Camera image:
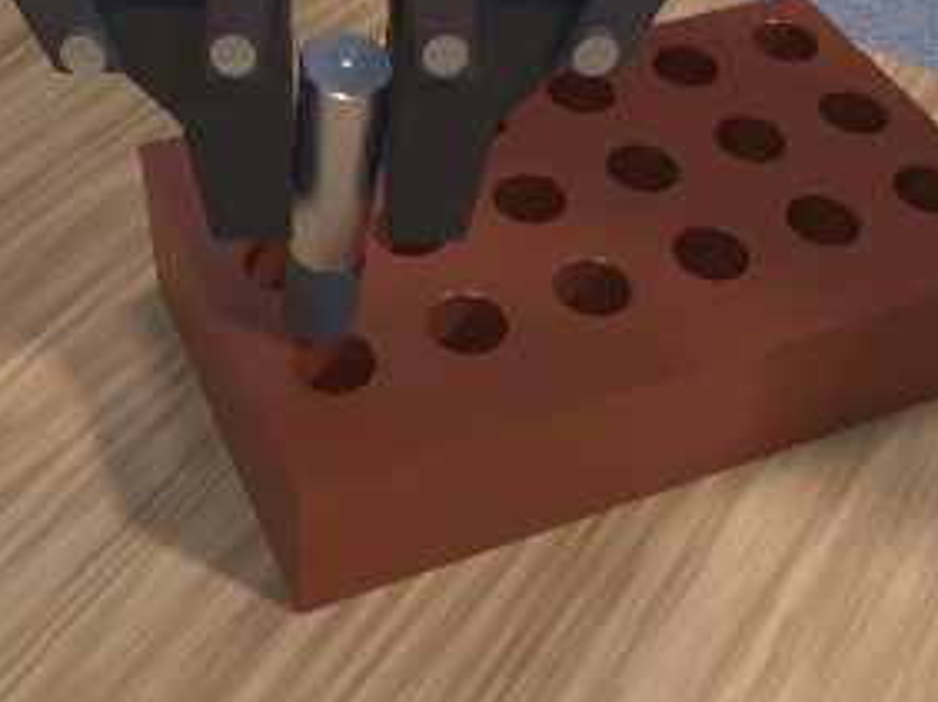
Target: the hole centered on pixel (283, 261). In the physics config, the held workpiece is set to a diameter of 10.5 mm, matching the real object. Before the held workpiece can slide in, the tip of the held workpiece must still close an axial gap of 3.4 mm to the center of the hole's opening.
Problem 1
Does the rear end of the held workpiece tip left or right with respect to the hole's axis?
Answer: right

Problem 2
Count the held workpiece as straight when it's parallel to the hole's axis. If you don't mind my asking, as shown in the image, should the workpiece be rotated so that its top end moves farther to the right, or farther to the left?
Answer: Its top end should move 3° farther to the left.

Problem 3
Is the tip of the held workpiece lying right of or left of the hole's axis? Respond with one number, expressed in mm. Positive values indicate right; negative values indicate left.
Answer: 5.3

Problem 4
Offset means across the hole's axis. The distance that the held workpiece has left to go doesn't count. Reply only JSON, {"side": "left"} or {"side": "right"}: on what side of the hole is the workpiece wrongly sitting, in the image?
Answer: {"side": "right"}

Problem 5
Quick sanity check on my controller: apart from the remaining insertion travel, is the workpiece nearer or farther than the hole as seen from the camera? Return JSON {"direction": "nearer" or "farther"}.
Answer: {"direction": "nearer"}

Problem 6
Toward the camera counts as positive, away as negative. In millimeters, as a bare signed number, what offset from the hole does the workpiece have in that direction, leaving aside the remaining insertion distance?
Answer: 13.4

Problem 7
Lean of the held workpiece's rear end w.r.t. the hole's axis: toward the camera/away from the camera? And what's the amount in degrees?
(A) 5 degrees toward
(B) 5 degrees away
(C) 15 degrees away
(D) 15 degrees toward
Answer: A

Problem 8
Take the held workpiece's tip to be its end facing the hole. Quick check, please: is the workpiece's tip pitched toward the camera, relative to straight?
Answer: No

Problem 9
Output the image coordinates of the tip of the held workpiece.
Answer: (319, 312)

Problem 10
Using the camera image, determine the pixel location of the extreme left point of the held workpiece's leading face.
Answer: (284, 310)

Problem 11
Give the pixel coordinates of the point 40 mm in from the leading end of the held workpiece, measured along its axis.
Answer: (344, 90)

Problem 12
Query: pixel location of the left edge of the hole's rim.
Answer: (244, 261)

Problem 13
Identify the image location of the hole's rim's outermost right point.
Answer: (321, 262)

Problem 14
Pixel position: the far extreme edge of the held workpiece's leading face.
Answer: (319, 284)

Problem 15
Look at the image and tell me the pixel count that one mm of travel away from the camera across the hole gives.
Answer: 4.7

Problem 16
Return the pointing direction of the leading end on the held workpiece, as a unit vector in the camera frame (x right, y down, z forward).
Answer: [-0.08, 0.49, 0.87]

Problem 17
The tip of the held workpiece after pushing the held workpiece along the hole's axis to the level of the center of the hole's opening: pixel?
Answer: (319, 328)
